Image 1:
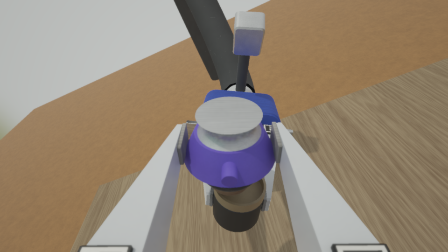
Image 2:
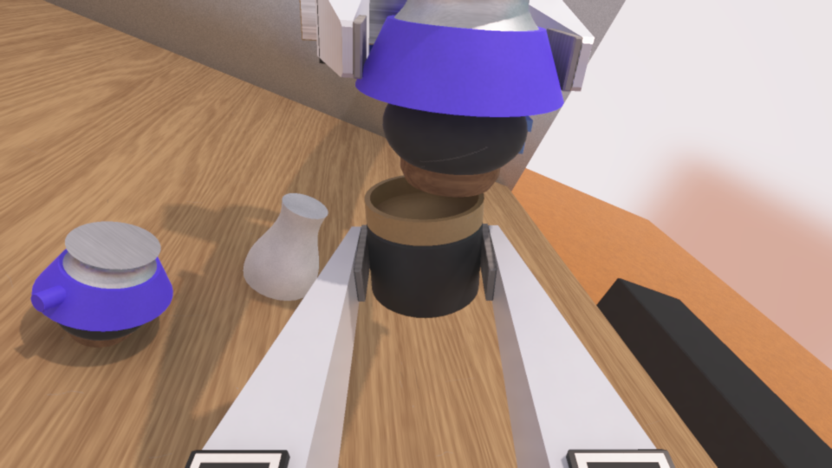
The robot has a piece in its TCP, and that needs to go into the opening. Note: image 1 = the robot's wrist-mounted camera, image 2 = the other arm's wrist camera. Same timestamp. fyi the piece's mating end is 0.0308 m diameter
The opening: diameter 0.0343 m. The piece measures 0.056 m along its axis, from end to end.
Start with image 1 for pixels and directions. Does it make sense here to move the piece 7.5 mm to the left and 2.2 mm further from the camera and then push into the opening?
Not yet. That move goes the wrong way. Swing the piece's rear end 5 degrees to the right, pivoting on its tip. Move the piece 7.5 mm to the right and 2.2 mm further from the camera. Then push it straight in.
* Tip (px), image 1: [229, 179]
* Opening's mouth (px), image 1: [240, 182]
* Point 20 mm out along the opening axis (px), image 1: [243, 163]
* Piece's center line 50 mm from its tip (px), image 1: [228, 121]
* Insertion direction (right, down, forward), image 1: [-0.06, 0.79, 0.61]
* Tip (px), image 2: [448, 178]
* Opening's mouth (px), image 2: [424, 195]
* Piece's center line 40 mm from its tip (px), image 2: [463, 39]
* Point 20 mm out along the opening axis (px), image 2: [423, 132]
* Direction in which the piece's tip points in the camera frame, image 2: [-0.07, 0.87, 0.50]
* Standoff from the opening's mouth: 4.8 mm
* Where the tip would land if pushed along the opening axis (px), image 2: [448, 192]
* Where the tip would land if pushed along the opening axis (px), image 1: [229, 183]
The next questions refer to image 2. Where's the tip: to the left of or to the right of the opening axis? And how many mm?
Right, 7.6 mm
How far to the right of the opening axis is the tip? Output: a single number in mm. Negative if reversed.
7.6
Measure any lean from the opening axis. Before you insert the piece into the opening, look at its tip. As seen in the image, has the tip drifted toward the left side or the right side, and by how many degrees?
The left side, 5 degrees
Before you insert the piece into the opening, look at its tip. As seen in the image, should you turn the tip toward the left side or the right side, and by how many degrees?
The right side, 5 degrees
